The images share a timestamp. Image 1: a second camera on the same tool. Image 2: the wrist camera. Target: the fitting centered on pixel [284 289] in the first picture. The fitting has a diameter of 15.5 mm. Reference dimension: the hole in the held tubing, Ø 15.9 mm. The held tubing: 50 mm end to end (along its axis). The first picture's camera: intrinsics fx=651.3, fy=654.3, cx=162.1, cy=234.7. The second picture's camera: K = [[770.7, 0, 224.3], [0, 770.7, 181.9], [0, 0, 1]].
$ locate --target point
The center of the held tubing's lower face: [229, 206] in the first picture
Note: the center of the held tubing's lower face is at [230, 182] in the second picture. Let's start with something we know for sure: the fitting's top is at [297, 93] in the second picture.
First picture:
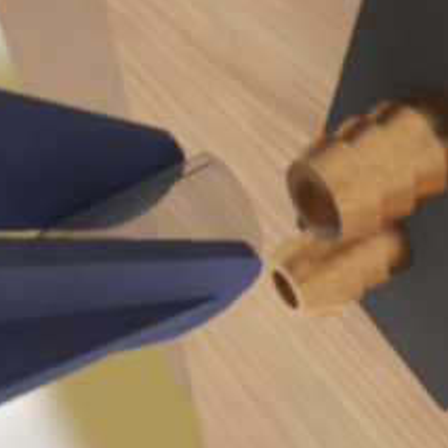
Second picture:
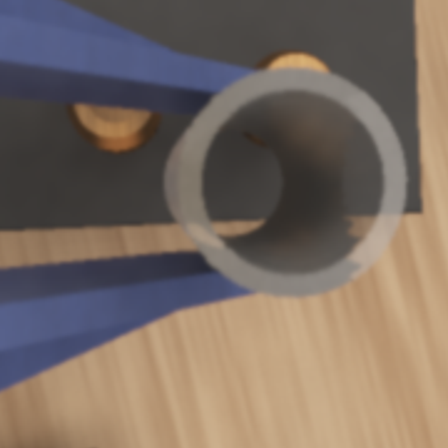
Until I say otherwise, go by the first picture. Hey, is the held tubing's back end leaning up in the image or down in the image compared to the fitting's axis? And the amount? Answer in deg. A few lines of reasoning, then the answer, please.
Leading end at [229, 206]
10 mm back along its center line: [177, 233]
If it were straight, that would be at [177, 233]
The difference has a component of 0.0 px up in the image
At about 6.18 px/mm, that's 0.0 / 6.18 = 0.0 mm
Its back end leans asin(0.0 / 10) = 0° that way
So: 0 deg
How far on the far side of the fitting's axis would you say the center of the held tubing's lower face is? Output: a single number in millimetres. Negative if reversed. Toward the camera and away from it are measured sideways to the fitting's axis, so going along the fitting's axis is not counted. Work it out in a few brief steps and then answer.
The first picture: leading end at [229, 206], fitting at [284, 289]
The second picture: leading end at [230, 182], fitting at [297, 93]
Let g be the gap along the axis, d the offset away from the first picture's camera, and s the offset downward in the first picture
s ≈ -16.7 mm
In the first picture it looks 0.8 mm out along the axis: 0.94 g + 0.33 d + 0.03 s = 0.8
In the second picture it looks 6.4 mm across the axis (down is positive): 0.76 d - 0.65 s = 6.4
Solving: g = 3.4 mm, d = -5.9 mm
So: -5.9
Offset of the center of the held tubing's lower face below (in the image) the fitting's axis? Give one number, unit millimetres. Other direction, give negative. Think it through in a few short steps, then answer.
Leading end at [229, 206], fitting at [284, 289]
Gap along the axis ≈ 3.3 mm
Pushed straight on, it lands at [246, 197]
Its miss has a component of 99.4 px up in the image
Scale that way ≈ 5.95 px/mm
Offset = 99.4 / 5.95 = 16.7 mm
So: -16.7
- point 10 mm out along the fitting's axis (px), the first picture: [235, 317]
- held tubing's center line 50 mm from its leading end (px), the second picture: [293, 182]
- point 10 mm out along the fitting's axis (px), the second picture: [311, 85]
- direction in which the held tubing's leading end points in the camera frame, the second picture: [-0.10, 0.00, 0.99]
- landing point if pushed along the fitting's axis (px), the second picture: [227, 182]
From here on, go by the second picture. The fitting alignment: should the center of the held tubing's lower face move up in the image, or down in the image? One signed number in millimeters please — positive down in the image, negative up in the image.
-13.9
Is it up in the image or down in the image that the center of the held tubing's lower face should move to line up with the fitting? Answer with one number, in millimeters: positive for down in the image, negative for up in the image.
-13.9
